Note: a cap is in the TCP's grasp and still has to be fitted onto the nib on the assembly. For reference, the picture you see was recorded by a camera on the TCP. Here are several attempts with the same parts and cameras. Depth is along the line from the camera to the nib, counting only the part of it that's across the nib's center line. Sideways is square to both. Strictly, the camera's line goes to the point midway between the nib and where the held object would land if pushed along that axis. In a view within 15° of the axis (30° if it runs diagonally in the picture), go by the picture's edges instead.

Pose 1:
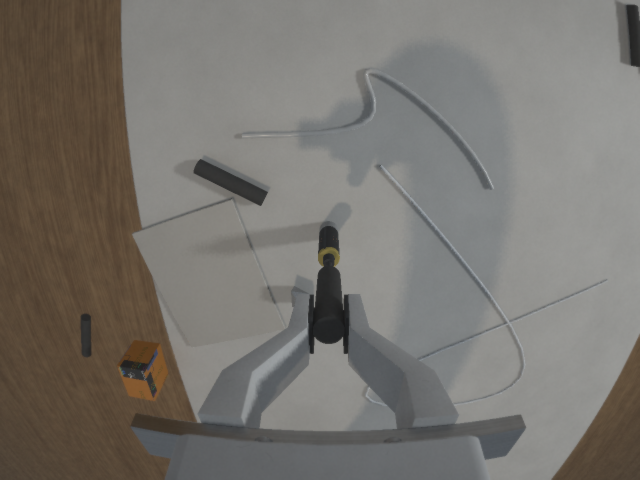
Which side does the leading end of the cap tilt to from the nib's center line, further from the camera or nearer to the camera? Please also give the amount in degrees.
7 degrees further
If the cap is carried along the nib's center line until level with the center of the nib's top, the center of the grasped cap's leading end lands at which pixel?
[329, 251]

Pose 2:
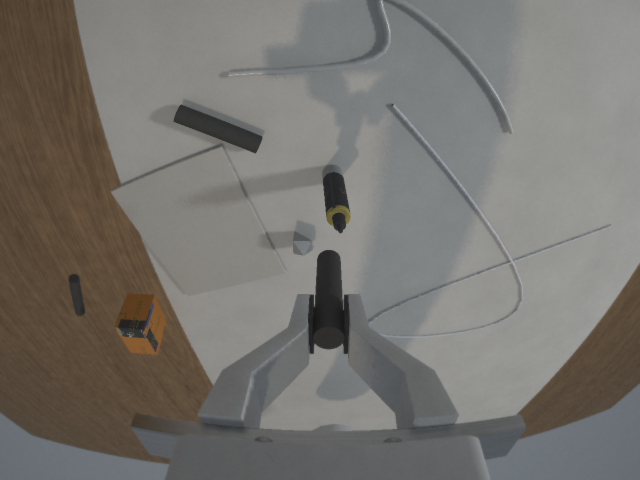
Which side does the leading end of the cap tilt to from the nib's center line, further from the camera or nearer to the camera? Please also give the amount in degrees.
12 degrees further
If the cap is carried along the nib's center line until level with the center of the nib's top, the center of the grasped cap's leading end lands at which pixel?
[326, 234]

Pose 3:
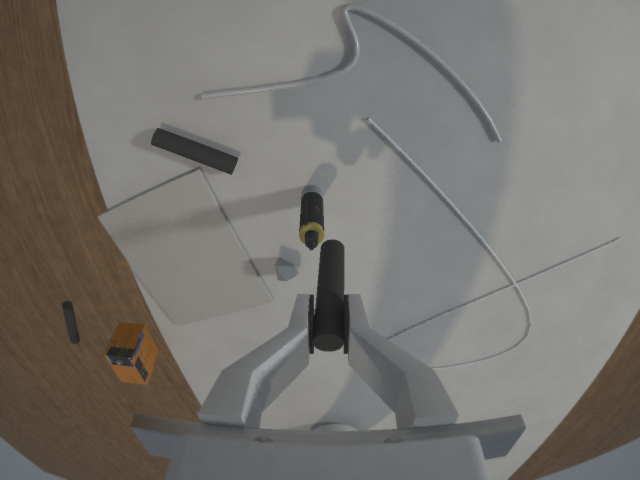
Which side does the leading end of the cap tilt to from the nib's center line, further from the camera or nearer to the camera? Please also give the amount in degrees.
5 degrees nearer
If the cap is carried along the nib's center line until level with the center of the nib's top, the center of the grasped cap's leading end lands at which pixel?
[332, 240]

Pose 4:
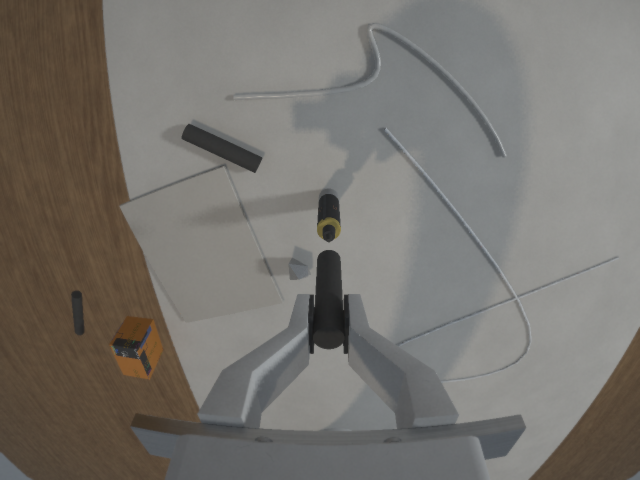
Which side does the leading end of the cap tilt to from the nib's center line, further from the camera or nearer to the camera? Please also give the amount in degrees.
0 degrees
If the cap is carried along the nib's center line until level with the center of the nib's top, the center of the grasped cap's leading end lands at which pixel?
[328, 240]

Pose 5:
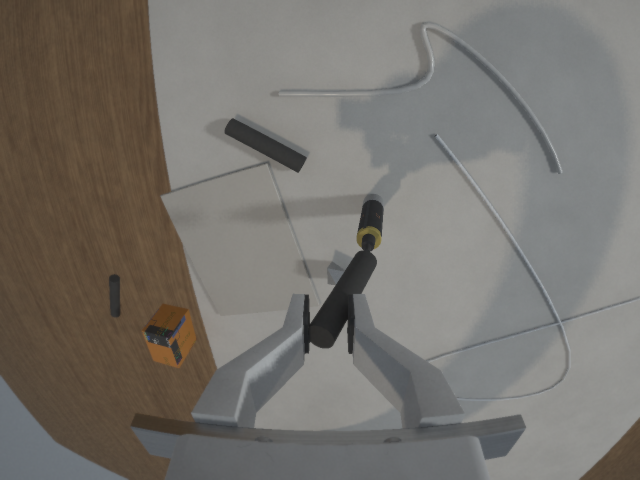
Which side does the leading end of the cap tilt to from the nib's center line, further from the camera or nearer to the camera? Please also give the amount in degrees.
2 degrees nearer
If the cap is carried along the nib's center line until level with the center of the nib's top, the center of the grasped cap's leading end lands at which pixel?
[367, 248]

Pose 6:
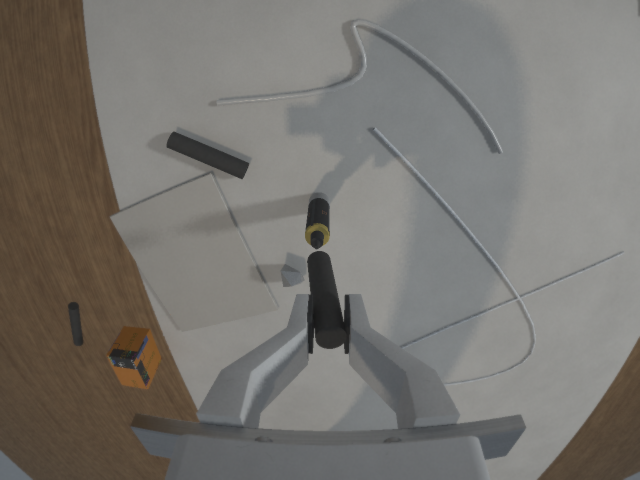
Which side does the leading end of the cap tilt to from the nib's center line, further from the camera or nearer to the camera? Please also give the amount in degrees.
1 degree further
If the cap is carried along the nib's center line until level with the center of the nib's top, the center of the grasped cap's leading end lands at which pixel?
[319, 248]

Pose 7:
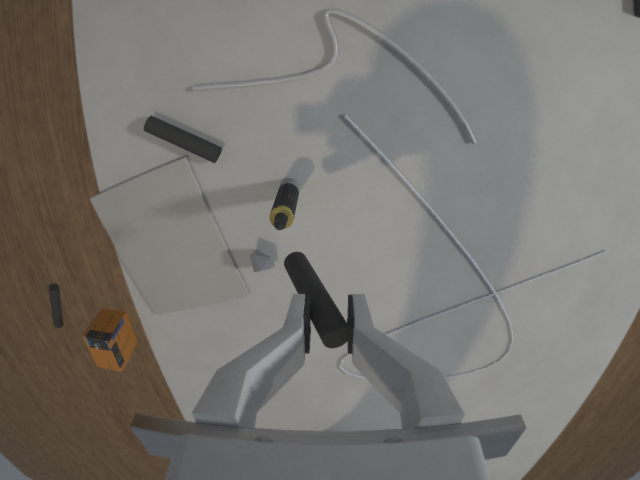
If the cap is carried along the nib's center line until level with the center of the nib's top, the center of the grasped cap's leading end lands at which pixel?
[298, 242]

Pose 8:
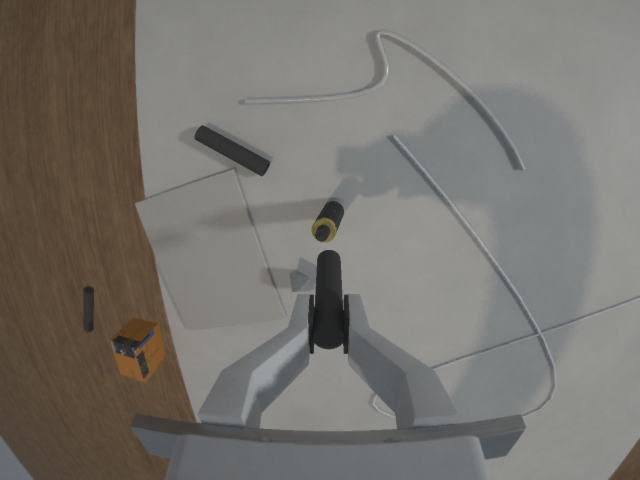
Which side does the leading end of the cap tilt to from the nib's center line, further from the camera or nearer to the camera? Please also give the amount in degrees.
5 degrees nearer
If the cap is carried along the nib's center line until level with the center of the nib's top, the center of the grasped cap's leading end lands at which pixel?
[331, 252]
